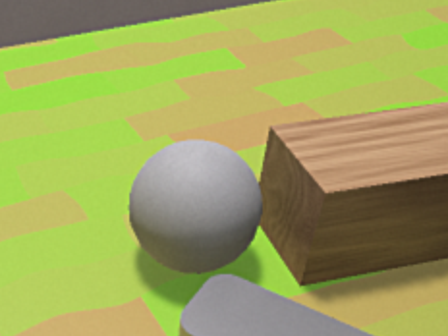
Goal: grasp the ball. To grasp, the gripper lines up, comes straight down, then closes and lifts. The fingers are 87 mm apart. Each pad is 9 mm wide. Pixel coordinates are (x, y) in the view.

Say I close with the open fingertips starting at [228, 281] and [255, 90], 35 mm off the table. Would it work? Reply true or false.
false
